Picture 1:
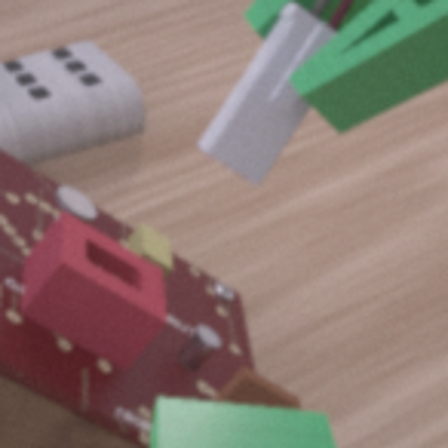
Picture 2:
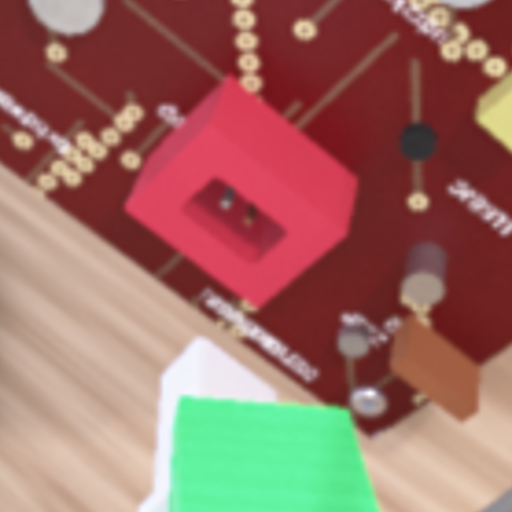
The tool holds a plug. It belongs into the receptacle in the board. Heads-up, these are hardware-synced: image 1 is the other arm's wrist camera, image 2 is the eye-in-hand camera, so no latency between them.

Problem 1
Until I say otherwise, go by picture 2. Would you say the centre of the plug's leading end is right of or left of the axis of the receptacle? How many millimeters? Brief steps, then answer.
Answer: Tip at (219, 384), receptacle at (234, 221)
Gap along the axis ≈ 21.5 mm
Pushed straight in, it lands at (261, 242)
Its miss has a component of 32.4 px right
Scale that way ≈ 9.99 px/mm
Offset = 32.4 / 9.99 = 3.2 mm
Answer: 3.2 mm right

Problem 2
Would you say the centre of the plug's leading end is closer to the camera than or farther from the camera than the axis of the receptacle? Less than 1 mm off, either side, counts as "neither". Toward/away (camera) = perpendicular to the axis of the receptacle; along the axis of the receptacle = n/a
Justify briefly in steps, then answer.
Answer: Picture 2: tip at (219, 384), receptacle at (234, 221)
Picture 1: tip at (227, 166), receptacle at (114, 265)
Let g be the gap along the axis, d the offset away from picture 2's camera, and s the offset to the right in picture 2
s ≈ 3.2 mm
In picture 2 it looks 14.0 mm out along the axis: 0.6 g + 0.8 d - 0.02 s = 14.0
In picture 1 it looks 20.0 mm out along the axis: 0.91 g - 0.29 d + 0.3 s = 20.0
Solving: g = 21.4 mm, d = 1.5 mm
Answer: Farther

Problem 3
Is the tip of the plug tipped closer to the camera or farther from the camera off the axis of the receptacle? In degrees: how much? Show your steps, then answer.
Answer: If it were straight, the plug would be seen about 44° from end-on
It's seen about 29° from end-on
Its tail end leans 44 - 29 = 15° closer to the camera, so its tip points farther from the camera
Answer: 15° farther

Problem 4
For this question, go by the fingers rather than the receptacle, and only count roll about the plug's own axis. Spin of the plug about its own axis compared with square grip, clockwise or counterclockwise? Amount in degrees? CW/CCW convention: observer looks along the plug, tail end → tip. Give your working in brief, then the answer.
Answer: Across its tip, its midline runs from (180, 354) to (258, 413)
Square in the fingers, that would run from (169, 377) to (270, 391)
So it's rolled about 32° clockwise
Answer: 32° clockwise

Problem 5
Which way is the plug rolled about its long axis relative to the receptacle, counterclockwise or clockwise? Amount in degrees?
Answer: 1° clockwise
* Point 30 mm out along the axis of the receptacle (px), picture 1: (245, 105)
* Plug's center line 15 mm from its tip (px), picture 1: (289, 73)
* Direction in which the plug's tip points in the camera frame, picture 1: [-0.55, 0.82, 0.12]
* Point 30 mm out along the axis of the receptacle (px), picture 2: (165, 429)
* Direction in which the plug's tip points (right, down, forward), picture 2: [-0.02, -0.41, 0.91]
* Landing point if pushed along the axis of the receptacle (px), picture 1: (135, 277)

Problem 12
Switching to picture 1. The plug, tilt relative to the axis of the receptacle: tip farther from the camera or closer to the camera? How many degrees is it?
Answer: 17° closer

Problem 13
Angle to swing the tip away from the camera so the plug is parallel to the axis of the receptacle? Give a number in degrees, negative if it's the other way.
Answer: 17
